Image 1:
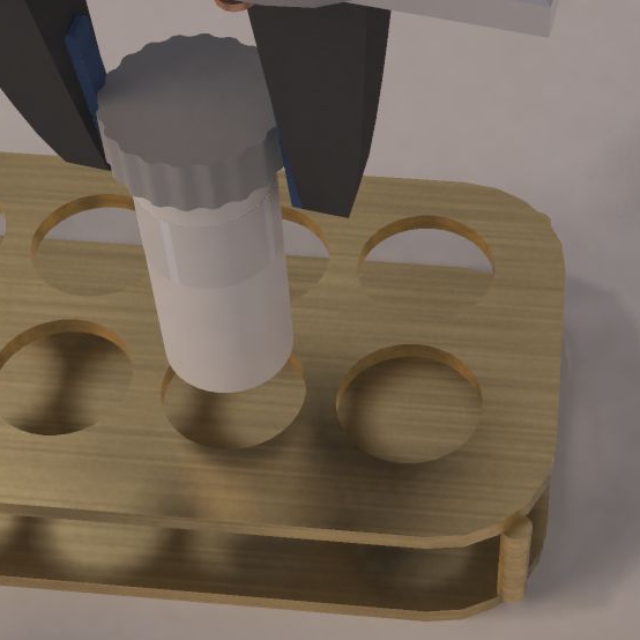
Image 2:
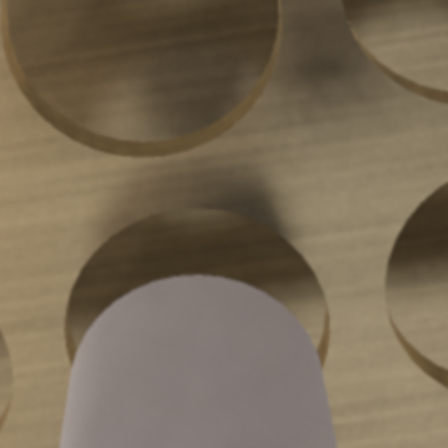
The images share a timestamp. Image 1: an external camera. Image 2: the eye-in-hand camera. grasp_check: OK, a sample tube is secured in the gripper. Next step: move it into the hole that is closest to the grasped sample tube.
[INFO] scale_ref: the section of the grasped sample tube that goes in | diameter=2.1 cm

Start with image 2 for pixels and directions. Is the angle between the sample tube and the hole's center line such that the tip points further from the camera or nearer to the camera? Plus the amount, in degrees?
0 degrees
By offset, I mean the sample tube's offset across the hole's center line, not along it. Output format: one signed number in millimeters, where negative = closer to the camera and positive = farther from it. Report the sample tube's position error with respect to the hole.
-1.6
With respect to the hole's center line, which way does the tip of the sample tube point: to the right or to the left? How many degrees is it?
0 degrees
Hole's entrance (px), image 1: [233, 388]
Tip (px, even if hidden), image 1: [230, 344]
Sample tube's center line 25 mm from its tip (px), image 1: [214, 244]
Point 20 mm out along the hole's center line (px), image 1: [221, 314]
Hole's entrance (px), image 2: [196, 331]
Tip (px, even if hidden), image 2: [196, 383]
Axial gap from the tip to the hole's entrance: 10.2 mm
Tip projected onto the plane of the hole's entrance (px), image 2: [196, 315]
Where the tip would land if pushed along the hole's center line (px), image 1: [236, 381]
